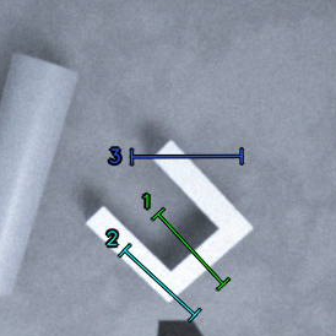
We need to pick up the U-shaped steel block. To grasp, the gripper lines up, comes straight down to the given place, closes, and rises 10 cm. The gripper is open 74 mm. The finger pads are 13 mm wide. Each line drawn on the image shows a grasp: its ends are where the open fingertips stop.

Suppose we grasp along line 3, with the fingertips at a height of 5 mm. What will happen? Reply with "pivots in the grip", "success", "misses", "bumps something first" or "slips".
pivots in the grip
